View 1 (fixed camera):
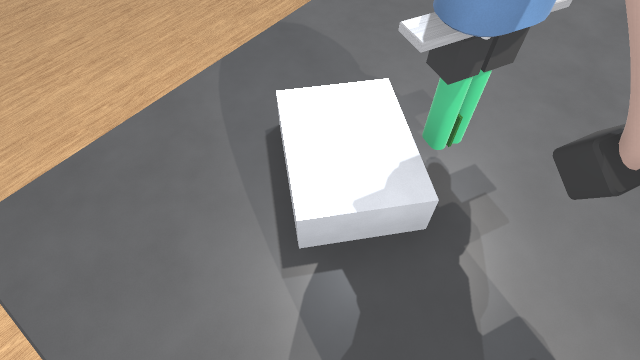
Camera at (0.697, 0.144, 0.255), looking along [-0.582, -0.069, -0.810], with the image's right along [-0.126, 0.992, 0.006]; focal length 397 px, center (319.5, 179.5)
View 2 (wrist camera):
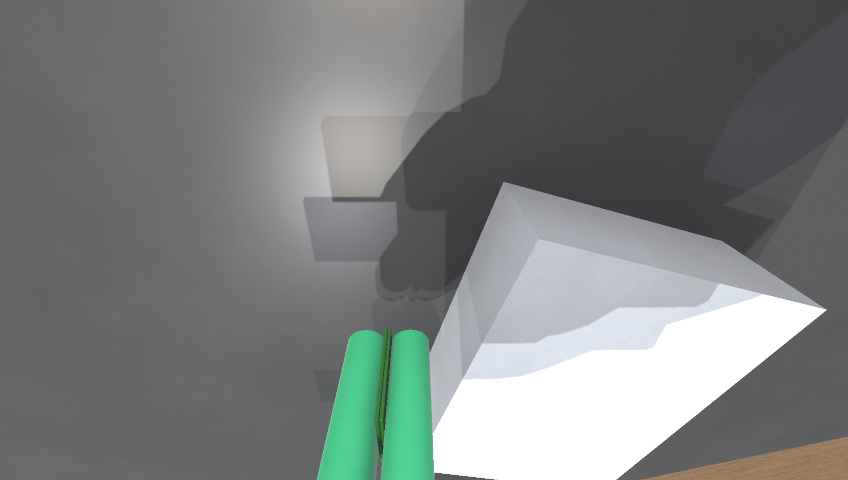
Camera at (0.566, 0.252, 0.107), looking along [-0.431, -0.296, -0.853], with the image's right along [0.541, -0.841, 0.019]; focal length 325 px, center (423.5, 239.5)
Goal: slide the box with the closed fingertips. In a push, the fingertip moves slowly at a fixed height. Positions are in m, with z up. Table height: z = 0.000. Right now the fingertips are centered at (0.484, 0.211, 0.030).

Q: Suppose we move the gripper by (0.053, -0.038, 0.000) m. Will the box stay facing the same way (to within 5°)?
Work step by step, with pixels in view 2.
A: The push goes from (389, 349) to (581, 294).
In view 2, it goes mostly right.
The center of mass is at (560, 361). Projected to the push's height, it's at (570, 384).
The push's line passes above the center of mass.
Pushing right, above the center of mass, turns it clockwise.
Answer: No

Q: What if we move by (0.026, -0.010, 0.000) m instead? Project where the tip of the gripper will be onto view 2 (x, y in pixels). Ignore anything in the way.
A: (457, 312)

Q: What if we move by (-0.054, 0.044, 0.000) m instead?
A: (217, 390)

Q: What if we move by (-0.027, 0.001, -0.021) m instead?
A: (360, 345)

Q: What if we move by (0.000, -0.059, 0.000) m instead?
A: (518, 401)

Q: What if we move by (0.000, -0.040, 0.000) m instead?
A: (479, 385)

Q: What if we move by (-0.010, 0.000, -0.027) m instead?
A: (382, 311)
